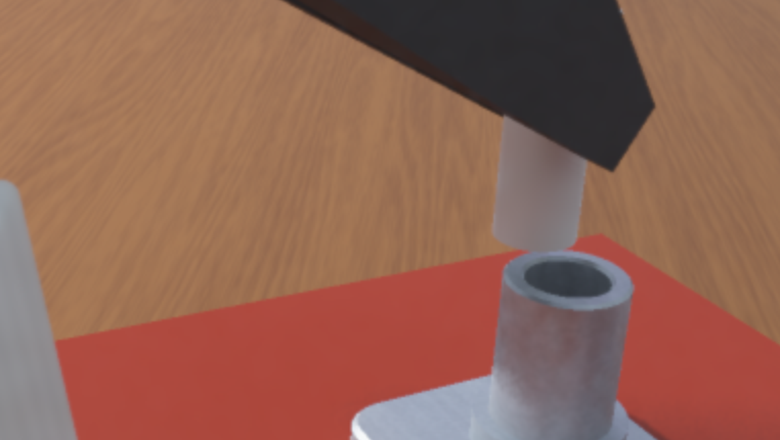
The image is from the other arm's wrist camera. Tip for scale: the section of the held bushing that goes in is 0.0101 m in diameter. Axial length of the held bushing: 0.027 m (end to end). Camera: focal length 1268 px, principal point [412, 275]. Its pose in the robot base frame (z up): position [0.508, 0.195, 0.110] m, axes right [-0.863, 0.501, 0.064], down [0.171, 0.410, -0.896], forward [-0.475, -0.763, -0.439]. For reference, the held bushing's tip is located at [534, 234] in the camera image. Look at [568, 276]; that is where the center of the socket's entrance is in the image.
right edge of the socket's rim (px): [612, 281]
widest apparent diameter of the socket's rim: 88 px
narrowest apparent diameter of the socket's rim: 37 px
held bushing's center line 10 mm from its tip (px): [543, 155]
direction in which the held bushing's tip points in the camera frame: [-0.06, 0.90, 0.44]
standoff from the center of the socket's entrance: 3.6 mm
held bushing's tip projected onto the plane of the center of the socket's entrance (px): [531, 261]
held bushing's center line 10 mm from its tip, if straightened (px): [543, 155]
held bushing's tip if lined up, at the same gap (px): [571, 248]
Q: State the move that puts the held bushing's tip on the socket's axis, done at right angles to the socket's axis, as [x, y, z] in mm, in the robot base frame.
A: [-1.8, 5.1, 0.0]
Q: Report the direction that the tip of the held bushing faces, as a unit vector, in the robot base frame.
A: [0.00, 0.00, -1.00]
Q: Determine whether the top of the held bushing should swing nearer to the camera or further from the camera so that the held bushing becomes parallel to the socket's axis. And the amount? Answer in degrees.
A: 0 degrees
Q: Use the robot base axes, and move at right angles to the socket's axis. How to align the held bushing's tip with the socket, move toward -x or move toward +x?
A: -x
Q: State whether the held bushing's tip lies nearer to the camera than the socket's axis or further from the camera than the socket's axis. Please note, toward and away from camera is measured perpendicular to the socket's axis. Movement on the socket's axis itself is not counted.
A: further
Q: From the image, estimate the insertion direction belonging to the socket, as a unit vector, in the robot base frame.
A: [0.00, 0.00, -1.00]
